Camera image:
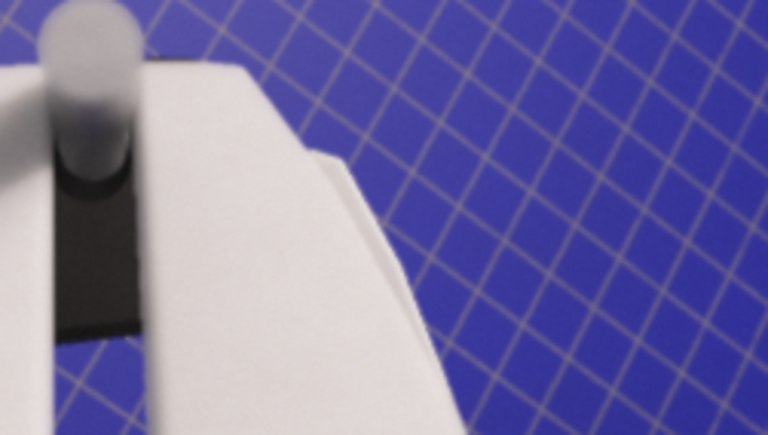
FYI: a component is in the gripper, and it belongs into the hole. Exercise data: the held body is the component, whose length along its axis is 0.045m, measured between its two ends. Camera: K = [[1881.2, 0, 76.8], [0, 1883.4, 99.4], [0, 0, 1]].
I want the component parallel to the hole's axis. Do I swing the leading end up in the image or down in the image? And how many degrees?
0°
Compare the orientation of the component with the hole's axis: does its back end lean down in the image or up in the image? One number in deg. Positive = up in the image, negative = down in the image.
0
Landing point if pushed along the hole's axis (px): (93, 161)
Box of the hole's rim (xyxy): [49, 120, 131, 202]
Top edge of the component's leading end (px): (93, 115)
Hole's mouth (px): (90, 161)
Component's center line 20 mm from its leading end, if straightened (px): (92, 114)
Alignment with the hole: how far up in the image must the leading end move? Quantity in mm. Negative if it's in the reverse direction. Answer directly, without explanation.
0
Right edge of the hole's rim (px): (131, 161)
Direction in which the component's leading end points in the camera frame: [0.01, 0.11, 0.99]
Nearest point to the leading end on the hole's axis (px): (89, 147)
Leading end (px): (93, 147)
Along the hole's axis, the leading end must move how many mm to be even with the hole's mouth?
Can't tell exactly from nearly end-on: about 1 to 15 mm. A look from the side would settle it.
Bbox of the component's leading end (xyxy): [60, 115, 125, 180]
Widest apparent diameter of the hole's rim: 82 px
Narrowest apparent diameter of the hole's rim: 81 px
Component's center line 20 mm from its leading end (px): (92, 114)
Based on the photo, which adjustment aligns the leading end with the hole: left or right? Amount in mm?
0 mm
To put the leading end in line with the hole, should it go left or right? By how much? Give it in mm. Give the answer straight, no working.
0 mm
